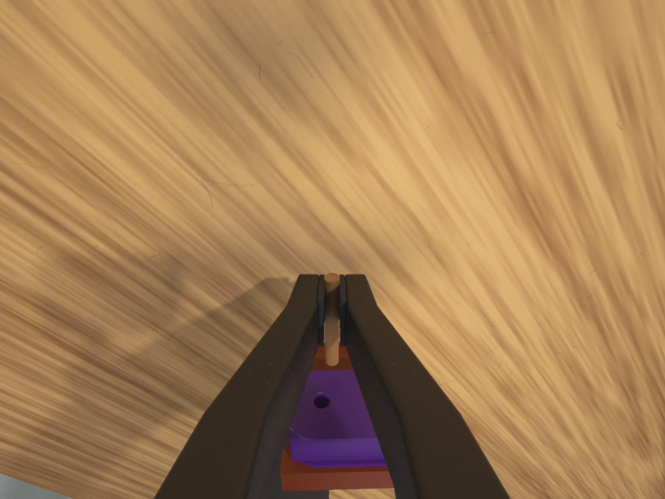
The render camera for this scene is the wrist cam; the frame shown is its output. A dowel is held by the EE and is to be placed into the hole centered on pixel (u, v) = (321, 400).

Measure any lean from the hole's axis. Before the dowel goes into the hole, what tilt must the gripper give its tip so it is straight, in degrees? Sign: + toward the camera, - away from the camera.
-2°
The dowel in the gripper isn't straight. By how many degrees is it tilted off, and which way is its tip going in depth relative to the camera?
2°, tip toward the camera
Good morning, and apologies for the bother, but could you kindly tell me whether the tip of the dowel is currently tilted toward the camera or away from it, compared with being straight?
Toward
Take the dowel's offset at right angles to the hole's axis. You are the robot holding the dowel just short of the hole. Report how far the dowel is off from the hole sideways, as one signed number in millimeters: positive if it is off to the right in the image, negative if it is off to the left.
+5.4 mm
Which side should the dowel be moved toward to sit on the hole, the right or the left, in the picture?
left
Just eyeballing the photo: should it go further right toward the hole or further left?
It should go further left.
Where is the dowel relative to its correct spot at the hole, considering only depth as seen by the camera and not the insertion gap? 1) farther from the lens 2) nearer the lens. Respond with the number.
1
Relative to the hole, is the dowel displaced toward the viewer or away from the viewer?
Away from the viewer
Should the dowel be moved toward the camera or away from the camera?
toward the camera
